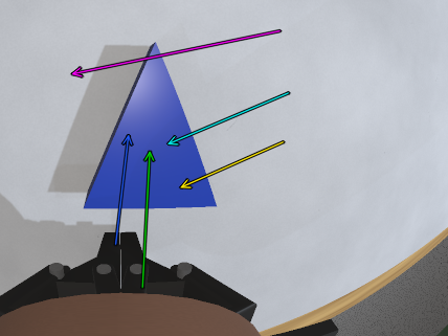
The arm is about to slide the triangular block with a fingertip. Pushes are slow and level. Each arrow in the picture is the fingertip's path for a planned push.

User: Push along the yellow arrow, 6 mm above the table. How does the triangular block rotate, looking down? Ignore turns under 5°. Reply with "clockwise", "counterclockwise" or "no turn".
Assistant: clockwise
